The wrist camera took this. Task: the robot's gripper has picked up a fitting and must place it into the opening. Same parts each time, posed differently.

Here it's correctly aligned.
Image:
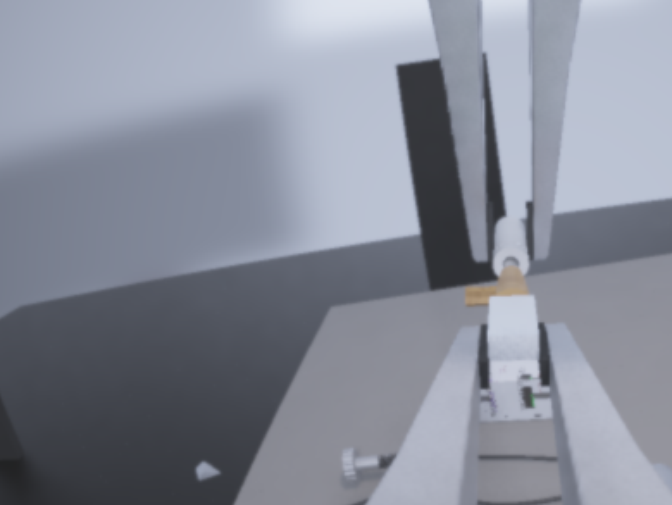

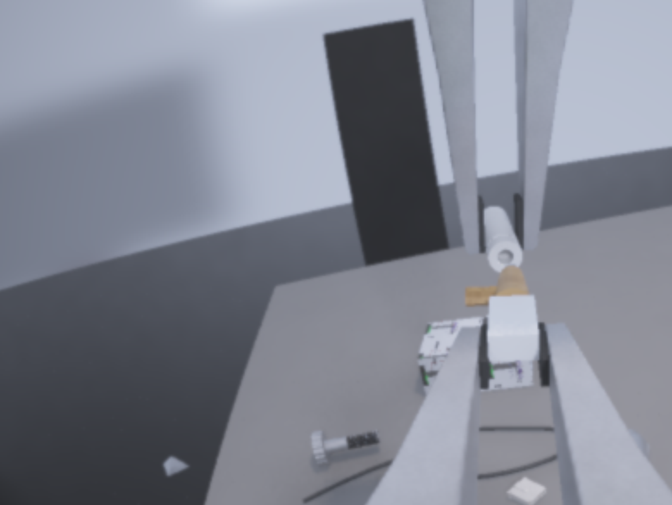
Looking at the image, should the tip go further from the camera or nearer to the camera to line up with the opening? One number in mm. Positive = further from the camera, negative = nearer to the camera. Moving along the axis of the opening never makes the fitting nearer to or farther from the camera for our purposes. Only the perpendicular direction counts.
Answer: 1
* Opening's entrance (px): [505, 257]
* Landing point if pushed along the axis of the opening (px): [505, 253]

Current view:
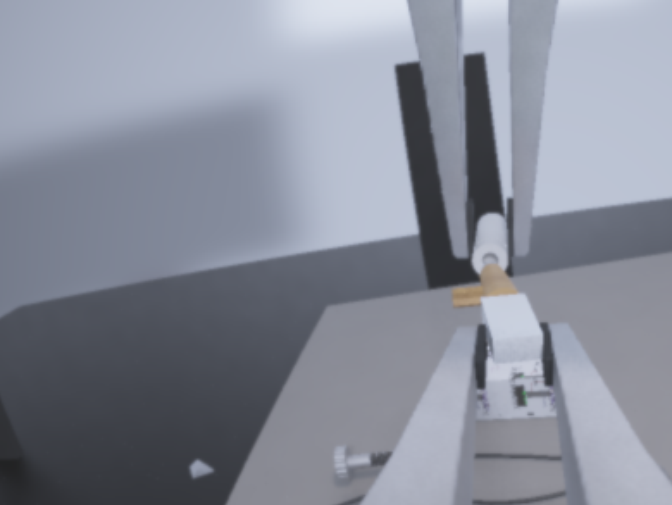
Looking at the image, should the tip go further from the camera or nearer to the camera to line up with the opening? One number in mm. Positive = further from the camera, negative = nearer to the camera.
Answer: 0
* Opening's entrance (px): [490, 260]
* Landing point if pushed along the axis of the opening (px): [490, 260]

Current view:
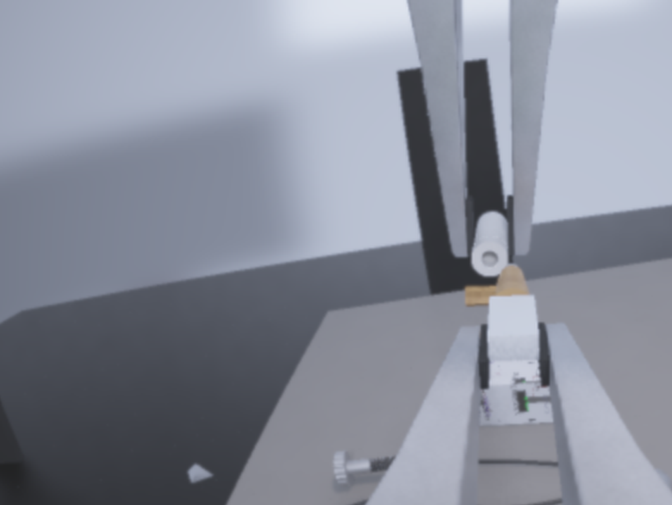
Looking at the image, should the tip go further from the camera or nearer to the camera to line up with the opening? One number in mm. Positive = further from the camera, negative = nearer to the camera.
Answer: -3
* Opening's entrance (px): [489, 259]
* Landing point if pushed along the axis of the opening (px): [511, 268]

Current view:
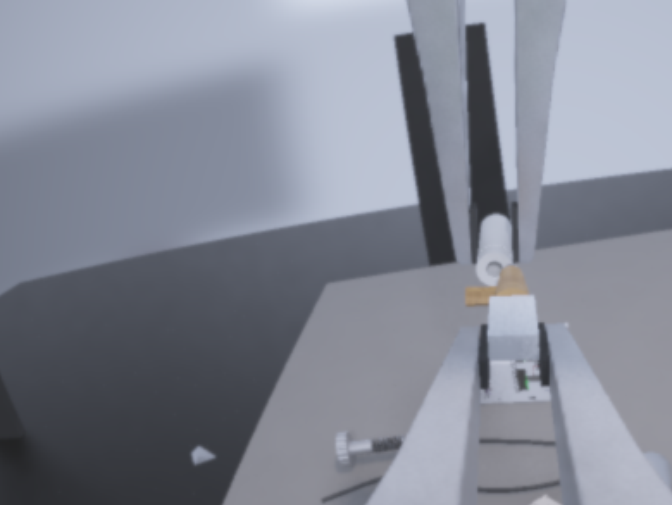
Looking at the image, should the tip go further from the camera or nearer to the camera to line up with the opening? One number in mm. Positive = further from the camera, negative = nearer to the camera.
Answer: 0
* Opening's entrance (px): [494, 269]
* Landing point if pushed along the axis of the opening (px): [511, 270]

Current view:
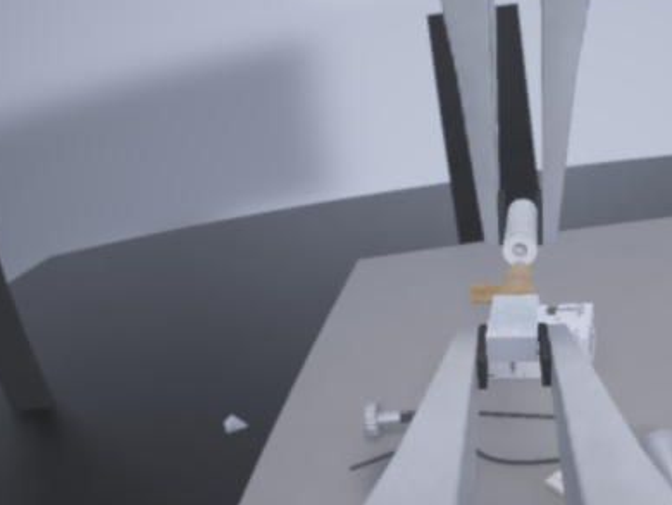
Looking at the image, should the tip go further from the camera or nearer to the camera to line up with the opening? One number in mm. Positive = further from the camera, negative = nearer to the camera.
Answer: 2
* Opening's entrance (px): [519, 250]
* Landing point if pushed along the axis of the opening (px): [521, 244]

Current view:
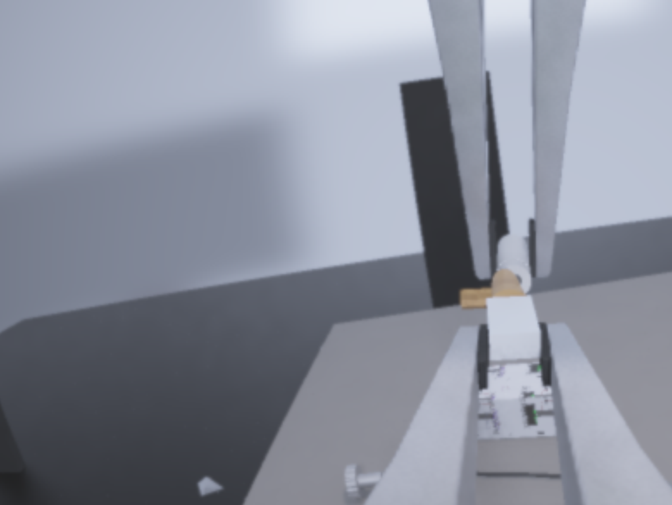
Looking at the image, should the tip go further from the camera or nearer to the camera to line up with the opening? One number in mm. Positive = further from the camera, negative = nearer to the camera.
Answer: 4
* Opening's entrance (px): [513, 281]
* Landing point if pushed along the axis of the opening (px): [504, 268]

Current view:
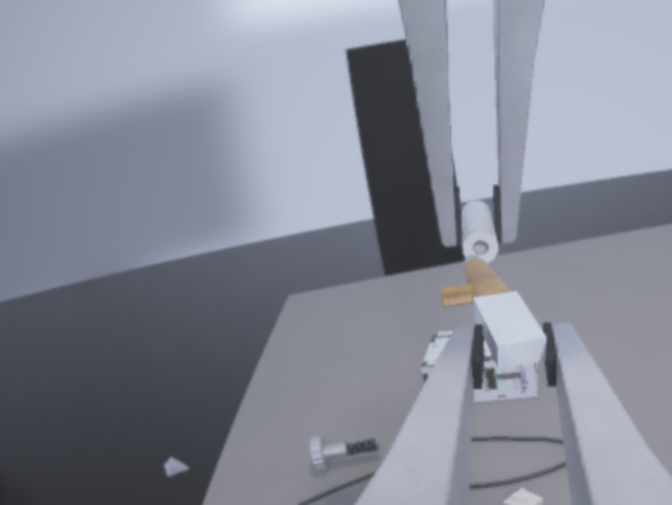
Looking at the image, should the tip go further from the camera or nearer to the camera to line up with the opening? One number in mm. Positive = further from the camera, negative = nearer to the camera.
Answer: 1
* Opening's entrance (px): [480, 248]
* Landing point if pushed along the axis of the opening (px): [470, 247]
